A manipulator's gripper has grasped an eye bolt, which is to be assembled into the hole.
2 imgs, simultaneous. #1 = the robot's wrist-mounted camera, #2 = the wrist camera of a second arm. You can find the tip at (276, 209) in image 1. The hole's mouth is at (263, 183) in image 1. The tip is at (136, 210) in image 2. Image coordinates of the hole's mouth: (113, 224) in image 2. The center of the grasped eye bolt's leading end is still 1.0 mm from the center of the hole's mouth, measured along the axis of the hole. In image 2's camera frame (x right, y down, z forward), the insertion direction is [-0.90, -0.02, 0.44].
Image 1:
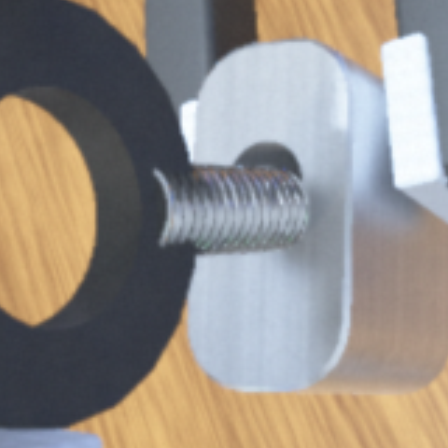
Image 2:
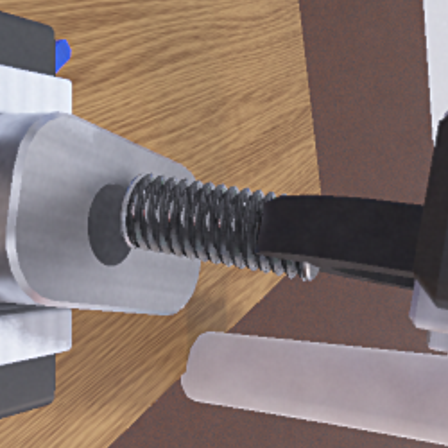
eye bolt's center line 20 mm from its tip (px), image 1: (159, 209)
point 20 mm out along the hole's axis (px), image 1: (164, 149)
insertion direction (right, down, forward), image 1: [0.45, 0.14, 0.88]
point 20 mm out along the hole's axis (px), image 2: (261, 229)
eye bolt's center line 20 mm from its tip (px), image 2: (287, 235)
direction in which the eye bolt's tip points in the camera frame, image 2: [-0.94, -0.15, 0.31]
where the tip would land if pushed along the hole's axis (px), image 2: (130, 210)
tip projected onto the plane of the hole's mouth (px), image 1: (280, 210)
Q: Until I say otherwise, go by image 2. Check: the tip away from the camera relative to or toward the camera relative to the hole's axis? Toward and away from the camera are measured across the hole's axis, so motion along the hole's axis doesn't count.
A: away
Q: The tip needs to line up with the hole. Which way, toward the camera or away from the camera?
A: toward
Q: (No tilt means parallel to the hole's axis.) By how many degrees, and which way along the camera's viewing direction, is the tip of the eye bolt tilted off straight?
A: 8° toward the camera
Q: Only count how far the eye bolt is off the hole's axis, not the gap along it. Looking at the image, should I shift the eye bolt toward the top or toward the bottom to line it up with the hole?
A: Shift it toward the bottom of the image.
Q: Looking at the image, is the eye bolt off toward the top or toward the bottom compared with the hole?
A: It's off toward the top of the image.
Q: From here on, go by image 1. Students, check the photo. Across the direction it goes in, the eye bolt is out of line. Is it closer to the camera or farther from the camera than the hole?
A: Closer
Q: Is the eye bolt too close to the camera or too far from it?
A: Too close
